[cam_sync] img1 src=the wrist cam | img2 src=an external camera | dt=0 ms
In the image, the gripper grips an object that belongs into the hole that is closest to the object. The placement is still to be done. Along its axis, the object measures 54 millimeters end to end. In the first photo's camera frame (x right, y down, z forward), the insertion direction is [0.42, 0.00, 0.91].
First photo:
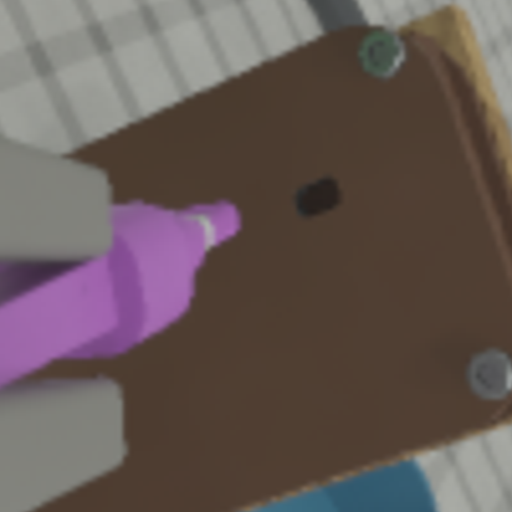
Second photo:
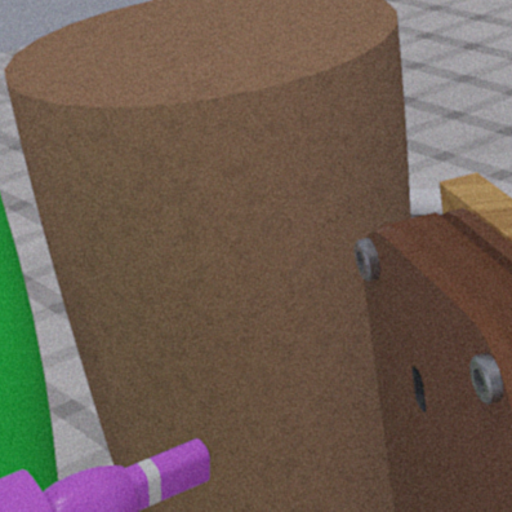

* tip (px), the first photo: (213, 219)
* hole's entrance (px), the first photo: (317, 197)
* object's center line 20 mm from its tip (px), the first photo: (129, 262)
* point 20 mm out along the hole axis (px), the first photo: (241, 191)
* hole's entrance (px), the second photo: (419, 389)
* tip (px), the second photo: (203, 459)
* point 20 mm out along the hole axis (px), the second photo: (275, 430)
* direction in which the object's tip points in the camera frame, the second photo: [0.83, -0.29, 0.48]
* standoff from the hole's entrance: 30.7 mm
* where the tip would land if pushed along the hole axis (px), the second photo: (429, 394)
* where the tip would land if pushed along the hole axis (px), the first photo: (334, 224)

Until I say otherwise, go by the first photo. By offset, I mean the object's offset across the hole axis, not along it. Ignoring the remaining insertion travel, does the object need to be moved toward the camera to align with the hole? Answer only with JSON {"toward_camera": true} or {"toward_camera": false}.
{"toward_camera": false}

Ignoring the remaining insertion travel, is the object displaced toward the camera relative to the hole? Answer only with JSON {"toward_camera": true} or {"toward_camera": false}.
{"toward_camera": true}

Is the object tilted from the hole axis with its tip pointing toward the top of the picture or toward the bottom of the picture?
up

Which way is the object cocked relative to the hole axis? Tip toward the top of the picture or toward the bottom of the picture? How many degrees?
12° up

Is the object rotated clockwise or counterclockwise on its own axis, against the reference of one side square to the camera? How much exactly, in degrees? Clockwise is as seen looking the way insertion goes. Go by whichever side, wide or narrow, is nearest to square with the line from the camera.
Can't tell exactly from this view: somewhere between 29° clockwise and 0°. A closer look or another angle would help.

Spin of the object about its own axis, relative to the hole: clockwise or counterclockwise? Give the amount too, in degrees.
16° clockwise

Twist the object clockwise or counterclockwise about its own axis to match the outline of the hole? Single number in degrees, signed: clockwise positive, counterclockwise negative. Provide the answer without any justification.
-16

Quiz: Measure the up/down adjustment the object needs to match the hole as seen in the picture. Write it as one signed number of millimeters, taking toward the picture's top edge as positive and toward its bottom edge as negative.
+3.2 mm

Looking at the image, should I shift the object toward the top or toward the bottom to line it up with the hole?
Shift it toward the top of the image.

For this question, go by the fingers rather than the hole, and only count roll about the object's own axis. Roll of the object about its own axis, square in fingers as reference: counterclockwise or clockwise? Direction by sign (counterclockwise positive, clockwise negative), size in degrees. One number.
0

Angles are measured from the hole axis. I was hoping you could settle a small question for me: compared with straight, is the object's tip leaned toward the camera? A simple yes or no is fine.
No

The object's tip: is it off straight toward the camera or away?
Away, by 6°.

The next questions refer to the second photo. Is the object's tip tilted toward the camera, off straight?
No.

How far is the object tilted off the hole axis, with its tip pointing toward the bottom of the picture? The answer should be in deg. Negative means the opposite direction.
-6

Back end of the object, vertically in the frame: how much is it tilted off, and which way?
6°, down
